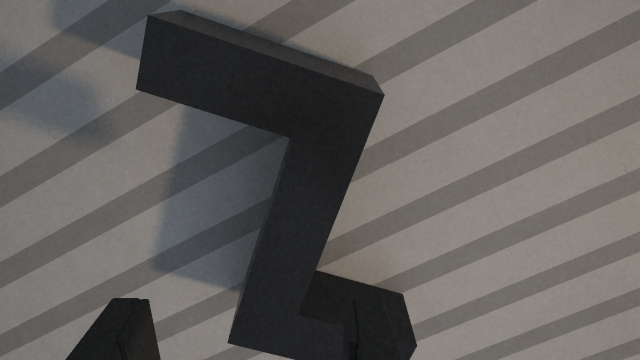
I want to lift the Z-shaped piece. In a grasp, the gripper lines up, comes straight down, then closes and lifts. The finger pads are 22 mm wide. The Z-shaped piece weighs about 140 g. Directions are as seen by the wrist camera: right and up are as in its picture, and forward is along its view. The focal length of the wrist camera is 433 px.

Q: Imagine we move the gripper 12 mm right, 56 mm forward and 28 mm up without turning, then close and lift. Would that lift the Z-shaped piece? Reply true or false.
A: true

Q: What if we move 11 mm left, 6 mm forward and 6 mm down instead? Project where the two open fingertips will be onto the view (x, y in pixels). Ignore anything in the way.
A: (122, 348) and (300, 348)

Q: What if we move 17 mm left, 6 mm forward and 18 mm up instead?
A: (100, 260) and (278, 259)
